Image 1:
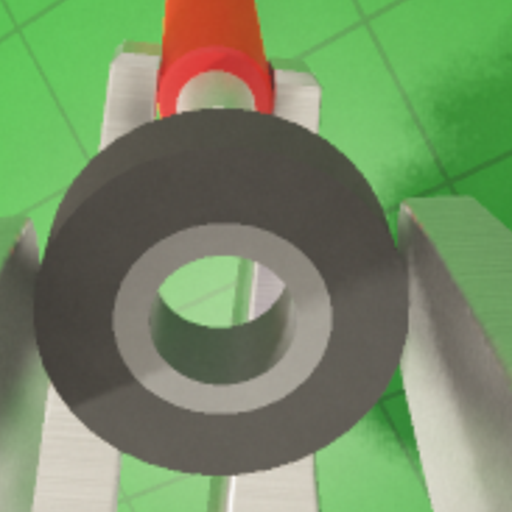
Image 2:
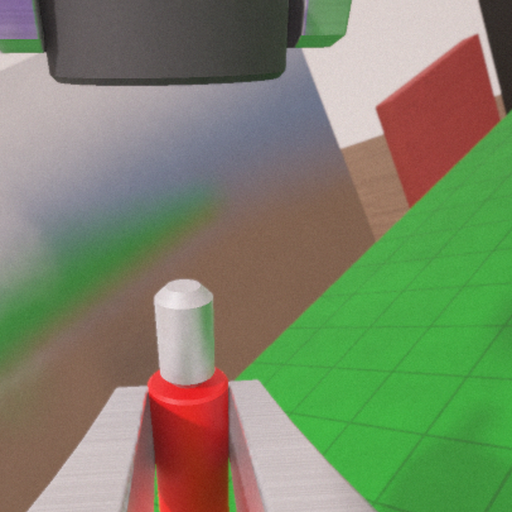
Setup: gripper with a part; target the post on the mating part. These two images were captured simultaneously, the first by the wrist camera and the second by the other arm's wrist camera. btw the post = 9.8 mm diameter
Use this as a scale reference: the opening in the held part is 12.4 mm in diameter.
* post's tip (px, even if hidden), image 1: (218, 154)
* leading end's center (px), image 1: (220, 268)
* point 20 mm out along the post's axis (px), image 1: (222, 226)
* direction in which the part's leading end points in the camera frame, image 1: [-0.05, -0.43, 0.90]
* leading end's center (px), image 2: (169, 78)
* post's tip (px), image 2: (183, 285)
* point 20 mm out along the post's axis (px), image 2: (176, 155)
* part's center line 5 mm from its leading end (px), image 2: (167, 34)
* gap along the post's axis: 29.8 mm
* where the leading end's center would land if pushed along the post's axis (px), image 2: (180, 285)
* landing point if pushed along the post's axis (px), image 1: (215, 152)

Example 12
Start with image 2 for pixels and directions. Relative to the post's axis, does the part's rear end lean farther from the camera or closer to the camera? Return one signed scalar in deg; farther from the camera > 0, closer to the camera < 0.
0

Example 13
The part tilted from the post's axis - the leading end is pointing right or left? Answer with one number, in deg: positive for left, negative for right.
0

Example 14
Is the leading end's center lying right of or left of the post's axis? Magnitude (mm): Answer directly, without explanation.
left, 0.4 mm

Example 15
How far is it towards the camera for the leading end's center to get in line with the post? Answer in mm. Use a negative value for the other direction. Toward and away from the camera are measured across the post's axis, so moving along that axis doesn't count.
0.2

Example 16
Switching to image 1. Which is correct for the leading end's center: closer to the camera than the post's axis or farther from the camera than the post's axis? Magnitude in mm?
closer, 0.3 mm
